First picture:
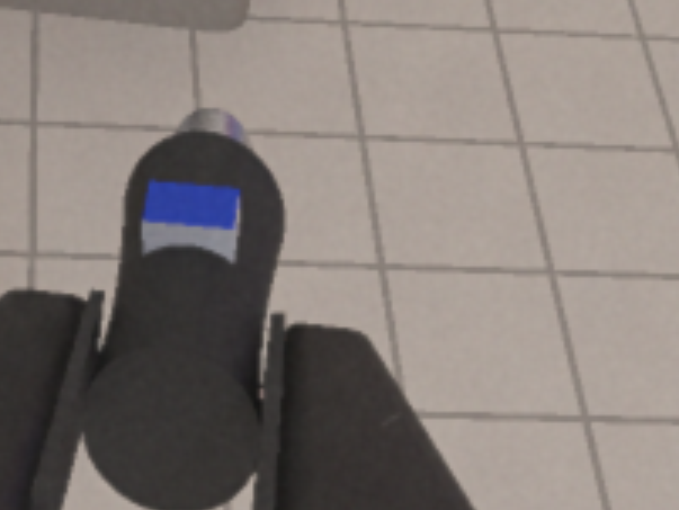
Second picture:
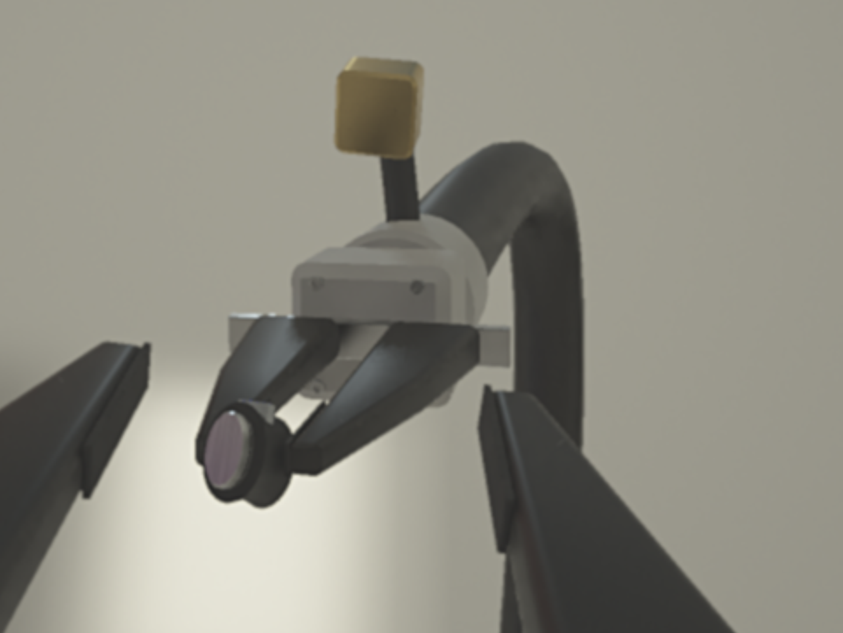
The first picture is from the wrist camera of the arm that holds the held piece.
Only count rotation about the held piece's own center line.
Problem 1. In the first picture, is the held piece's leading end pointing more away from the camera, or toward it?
Away
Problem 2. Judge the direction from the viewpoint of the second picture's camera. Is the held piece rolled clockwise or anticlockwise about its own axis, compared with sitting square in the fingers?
Clockwise
